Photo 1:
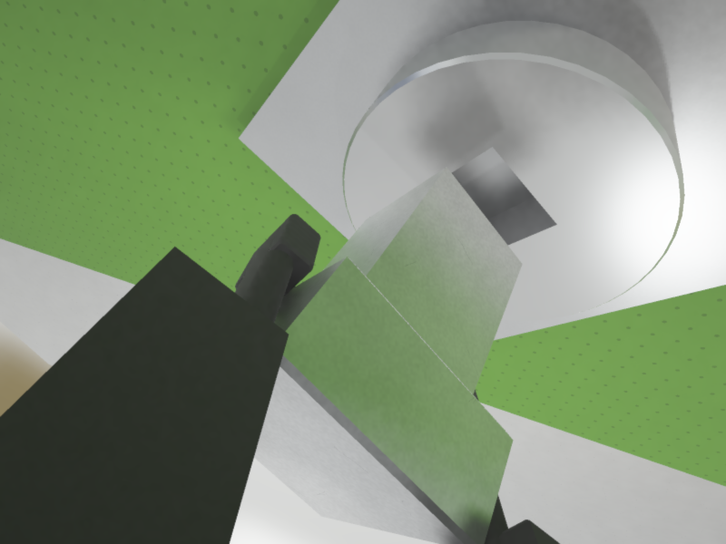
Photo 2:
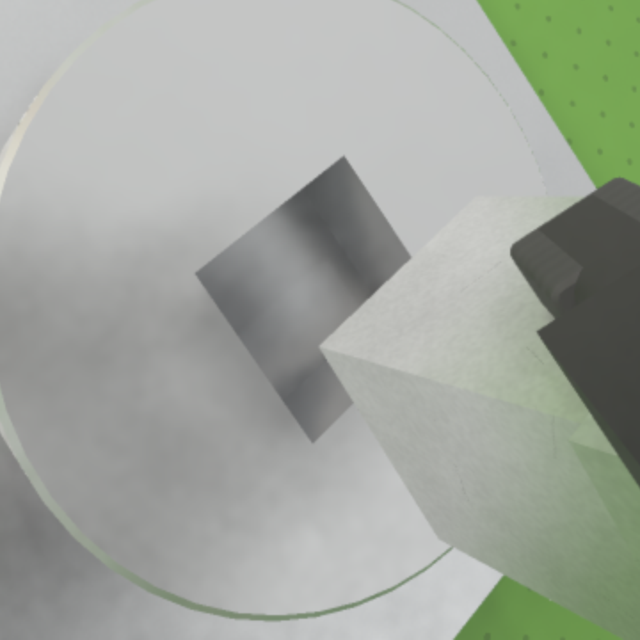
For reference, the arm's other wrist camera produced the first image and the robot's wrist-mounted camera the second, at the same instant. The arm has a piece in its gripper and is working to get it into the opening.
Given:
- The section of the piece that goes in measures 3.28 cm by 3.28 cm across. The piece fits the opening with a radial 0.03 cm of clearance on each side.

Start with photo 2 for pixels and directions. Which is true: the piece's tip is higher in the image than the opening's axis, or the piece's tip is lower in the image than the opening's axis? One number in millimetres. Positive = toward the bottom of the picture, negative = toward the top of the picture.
8.5

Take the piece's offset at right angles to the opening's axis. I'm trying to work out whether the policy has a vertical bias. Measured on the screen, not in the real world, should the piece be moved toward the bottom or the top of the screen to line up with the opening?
Top

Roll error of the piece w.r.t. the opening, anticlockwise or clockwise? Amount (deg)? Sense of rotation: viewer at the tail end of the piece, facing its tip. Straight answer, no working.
Anticlockwise, 0.3 degrees

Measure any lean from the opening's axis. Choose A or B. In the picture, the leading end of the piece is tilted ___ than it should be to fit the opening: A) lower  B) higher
B

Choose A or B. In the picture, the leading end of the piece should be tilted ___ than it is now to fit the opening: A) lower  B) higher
A

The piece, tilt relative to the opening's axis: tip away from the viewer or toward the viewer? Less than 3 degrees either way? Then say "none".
Toward

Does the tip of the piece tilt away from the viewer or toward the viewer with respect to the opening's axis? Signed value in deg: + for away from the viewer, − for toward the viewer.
-6.3

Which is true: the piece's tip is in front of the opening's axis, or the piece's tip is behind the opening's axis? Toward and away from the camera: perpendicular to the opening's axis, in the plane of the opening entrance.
Behind

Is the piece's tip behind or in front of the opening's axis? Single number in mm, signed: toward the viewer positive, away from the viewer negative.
-7.6
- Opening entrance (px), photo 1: [481, 210]
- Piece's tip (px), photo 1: [438, 240]
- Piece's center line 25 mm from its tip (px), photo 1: [402, 298]
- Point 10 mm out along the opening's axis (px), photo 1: [474, 230]
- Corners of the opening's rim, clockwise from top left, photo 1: [411, 198], [492, 146], [557, 224], [472, 260]
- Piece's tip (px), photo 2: [458, 361]
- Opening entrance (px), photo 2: [329, 293]
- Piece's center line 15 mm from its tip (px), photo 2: [539, 381]
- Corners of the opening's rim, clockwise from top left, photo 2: [194, 273], [344, 155], [447, 310], [312, 444]
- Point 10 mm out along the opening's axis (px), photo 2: [357, 293]
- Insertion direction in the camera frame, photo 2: [-0.42, 0.19, 0.89]
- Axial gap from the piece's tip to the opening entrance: 26.3 mm
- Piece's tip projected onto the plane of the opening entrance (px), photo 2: [366, 348]
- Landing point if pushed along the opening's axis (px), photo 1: [459, 186]
